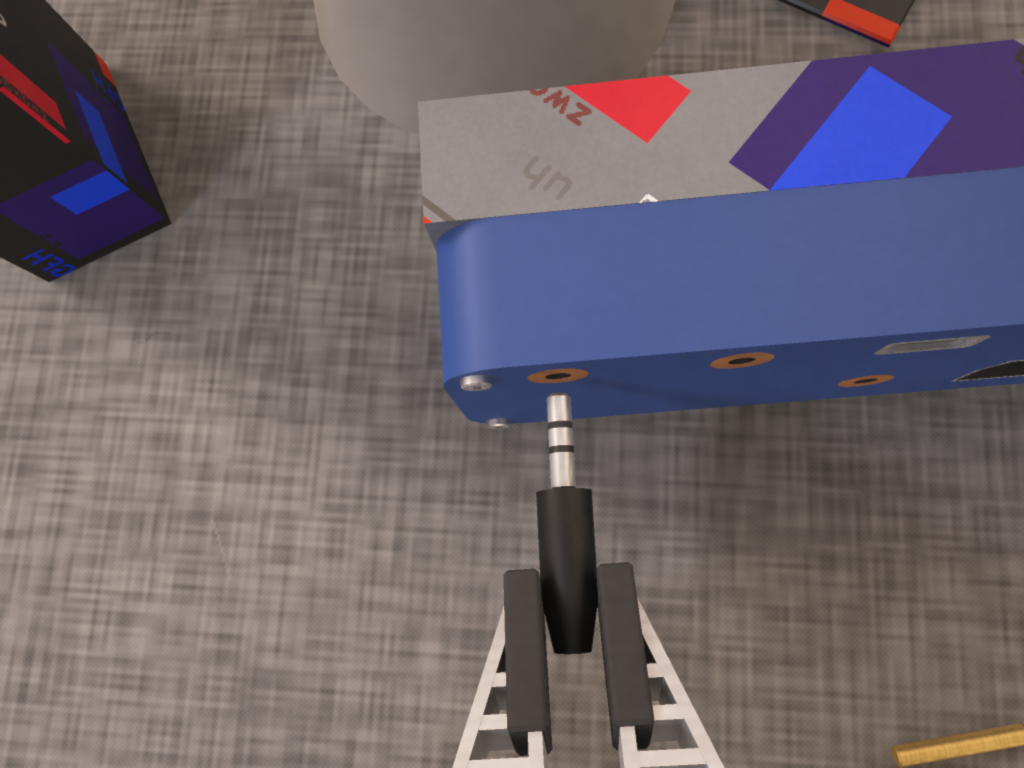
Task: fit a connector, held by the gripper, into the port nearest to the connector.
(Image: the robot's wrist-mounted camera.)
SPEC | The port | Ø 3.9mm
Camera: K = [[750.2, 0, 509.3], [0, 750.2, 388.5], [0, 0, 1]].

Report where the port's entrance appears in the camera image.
(557, 375)
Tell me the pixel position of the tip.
(558, 394)
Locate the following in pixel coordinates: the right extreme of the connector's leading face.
(566, 394)
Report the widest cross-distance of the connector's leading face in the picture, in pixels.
17
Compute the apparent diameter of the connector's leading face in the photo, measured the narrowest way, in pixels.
4
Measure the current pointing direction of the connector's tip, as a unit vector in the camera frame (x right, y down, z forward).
[-0.04, -0.97, 0.24]
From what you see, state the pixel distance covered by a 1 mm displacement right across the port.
6.8
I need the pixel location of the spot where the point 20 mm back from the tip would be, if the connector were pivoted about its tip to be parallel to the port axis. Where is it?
(570, 534)
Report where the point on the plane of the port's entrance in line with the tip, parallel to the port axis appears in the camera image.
(556, 374)
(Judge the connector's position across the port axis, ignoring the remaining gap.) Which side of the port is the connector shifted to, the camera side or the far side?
The camera side, 1.1 mm.
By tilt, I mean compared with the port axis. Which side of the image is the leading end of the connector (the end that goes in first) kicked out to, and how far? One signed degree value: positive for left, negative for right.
-2°
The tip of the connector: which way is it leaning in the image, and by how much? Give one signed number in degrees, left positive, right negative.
-2°
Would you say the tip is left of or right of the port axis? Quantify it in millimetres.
0.2 mm left
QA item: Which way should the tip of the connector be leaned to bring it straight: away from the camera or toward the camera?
The tip should be leaned 2° toward the camera.
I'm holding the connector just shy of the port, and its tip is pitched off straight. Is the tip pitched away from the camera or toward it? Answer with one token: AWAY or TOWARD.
AWAY
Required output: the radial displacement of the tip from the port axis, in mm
1.1
